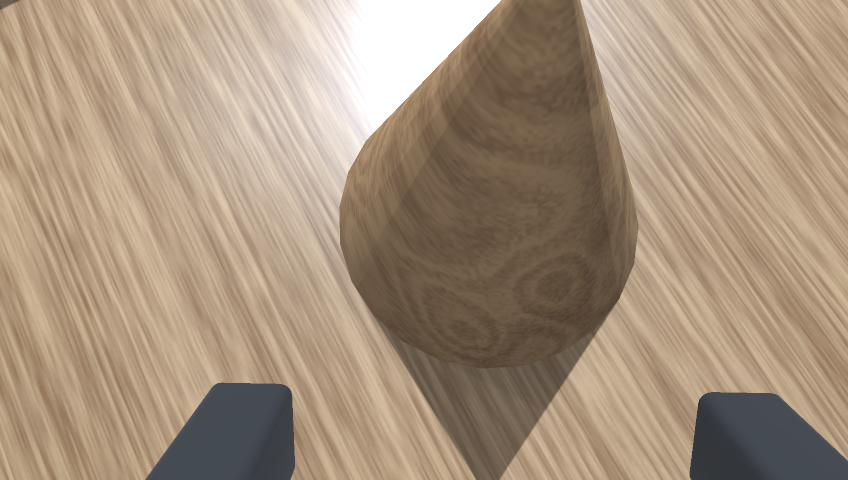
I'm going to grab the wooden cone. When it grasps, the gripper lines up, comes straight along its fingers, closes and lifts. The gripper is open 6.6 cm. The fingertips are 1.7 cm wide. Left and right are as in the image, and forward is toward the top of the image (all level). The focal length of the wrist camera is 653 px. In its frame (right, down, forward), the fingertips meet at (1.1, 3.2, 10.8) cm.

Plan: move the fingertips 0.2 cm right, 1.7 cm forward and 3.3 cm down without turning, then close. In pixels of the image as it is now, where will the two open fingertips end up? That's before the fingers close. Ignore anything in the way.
(338, 350) and (636, 356)

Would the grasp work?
No.

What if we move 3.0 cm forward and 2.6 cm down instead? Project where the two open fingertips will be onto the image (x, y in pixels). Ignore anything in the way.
(326, 283) and (630, 288)

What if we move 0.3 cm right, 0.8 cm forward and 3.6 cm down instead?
(341, 389) and (639, 395)
